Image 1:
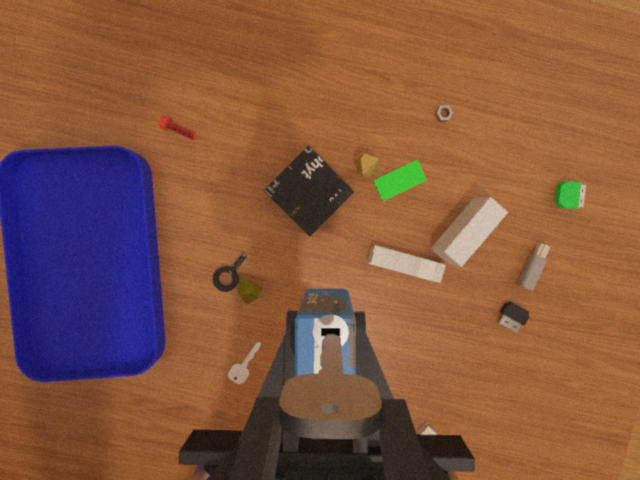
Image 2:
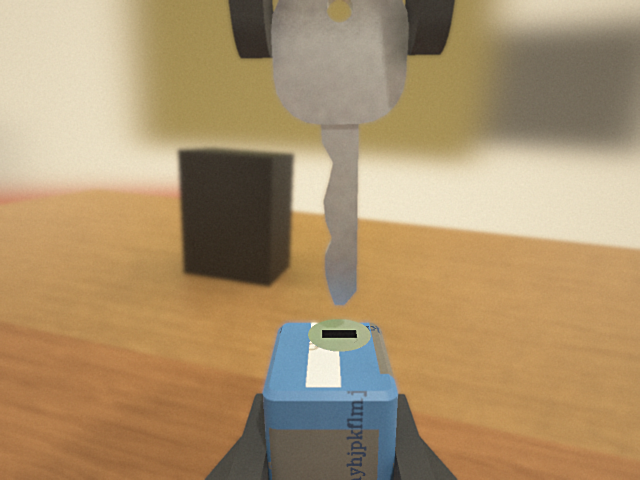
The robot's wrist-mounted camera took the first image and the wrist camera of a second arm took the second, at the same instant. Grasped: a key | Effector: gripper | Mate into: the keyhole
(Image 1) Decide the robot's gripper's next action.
It's lined up and straight, so slide it straight in.
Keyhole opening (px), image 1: (330, 332)
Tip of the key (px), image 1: (330, 338)
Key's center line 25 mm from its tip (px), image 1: (330, 367)
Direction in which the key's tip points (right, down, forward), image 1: [0.03, -0.05, 1.00]
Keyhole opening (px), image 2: (339, 334)
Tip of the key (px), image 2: (339, 302)
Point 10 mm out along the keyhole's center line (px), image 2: (339, 288)
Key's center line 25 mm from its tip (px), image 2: (339, 173)
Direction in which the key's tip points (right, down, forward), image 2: [0.01, 0.96, 0.28]
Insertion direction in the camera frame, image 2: [0.01, 0.96, 0.28]
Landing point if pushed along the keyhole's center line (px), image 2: (339, 334)
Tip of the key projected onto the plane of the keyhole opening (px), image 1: (330, 332)
